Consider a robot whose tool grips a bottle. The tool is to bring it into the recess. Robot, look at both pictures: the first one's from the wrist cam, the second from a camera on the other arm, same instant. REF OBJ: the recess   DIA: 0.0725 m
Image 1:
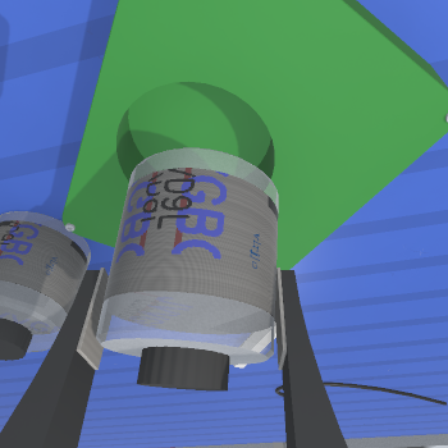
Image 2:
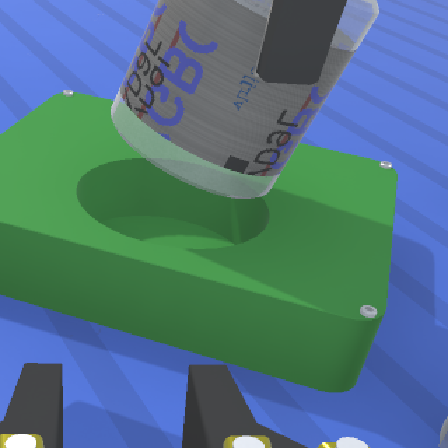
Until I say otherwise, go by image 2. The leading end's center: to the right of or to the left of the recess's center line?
right
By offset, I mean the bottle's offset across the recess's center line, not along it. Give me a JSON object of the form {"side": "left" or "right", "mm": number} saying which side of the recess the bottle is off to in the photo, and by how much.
{"side": "right", "mm": 2.9}
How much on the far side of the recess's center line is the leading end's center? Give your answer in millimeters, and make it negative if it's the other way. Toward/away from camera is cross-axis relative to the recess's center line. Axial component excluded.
6.2
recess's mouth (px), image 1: (196, 162)
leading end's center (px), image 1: (205, 195)
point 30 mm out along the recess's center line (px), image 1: (191, 206)
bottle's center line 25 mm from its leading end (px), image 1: (199, 245)
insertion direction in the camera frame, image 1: [0.00, -0.79, 0.61]
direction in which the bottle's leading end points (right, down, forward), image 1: [0.06, -0.93, 0.36]
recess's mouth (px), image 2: (172, 198)
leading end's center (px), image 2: (189, 150)
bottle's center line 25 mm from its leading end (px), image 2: (222, 88)
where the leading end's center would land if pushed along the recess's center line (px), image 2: (181, 192)
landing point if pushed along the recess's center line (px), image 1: (208, 171)
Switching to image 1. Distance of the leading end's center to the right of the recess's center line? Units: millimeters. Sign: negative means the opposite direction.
5.7
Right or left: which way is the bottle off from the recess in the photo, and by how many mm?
Right, 5.7 mm
